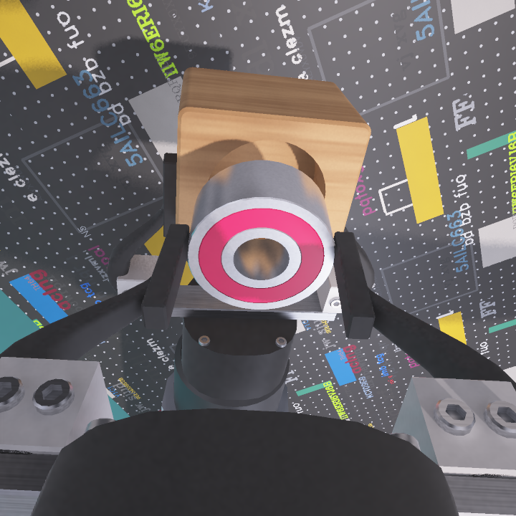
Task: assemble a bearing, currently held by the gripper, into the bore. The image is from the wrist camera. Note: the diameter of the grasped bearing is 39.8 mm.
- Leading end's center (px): x=260, y=219
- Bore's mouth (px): x=266, y=197
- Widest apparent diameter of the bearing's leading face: 133 px
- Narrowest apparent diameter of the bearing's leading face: 108 px
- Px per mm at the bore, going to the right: 3.0
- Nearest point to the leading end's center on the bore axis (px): x=272, y=228
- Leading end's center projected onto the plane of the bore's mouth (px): x=254, y=189
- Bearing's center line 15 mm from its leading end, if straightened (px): x=265, y=248
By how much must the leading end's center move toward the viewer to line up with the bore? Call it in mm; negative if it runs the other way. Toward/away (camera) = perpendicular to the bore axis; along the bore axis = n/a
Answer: -3.8
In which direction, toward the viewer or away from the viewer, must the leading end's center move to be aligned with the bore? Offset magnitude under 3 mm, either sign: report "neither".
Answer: Away
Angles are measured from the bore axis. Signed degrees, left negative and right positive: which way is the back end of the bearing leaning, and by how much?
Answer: -5°
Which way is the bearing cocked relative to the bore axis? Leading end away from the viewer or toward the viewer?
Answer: Toward
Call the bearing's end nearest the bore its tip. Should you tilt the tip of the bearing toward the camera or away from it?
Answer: away
